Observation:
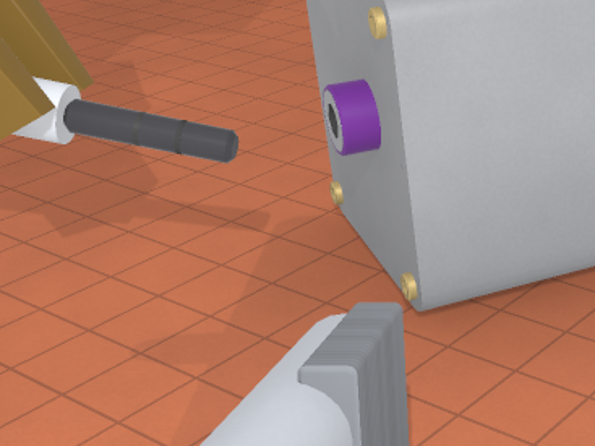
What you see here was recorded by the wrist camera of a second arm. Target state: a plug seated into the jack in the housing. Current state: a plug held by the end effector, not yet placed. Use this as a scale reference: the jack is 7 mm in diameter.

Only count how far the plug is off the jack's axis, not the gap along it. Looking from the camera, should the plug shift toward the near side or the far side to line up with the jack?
Far side

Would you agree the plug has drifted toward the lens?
Yes

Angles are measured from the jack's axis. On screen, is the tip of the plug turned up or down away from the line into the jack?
down

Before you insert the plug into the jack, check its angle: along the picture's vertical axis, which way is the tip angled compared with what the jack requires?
Down

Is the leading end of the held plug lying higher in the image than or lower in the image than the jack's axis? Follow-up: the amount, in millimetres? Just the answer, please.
lower, 1.7 mm

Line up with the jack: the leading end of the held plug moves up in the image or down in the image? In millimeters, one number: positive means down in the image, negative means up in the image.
-1.7

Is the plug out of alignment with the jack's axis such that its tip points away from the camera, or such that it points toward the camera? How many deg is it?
toward, 22 deg

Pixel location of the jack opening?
(333,121)

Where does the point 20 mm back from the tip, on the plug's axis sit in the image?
(124,125)

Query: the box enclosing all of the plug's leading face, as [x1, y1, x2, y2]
[231, 136, 238, 159]

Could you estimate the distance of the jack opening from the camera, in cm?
22.3 cm

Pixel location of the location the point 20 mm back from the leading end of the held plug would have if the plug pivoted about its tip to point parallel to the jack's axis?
(120,168)

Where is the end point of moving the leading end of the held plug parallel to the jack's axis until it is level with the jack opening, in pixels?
(339,128)
